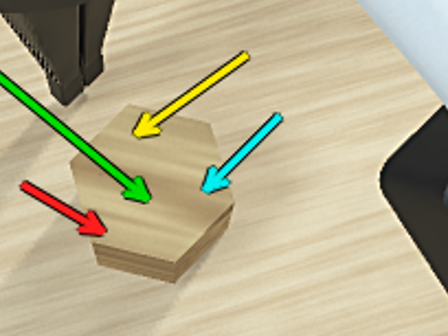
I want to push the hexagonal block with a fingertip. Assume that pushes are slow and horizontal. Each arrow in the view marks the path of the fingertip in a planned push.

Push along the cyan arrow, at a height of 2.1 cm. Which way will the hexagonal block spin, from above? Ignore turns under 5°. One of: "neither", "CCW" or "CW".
CW
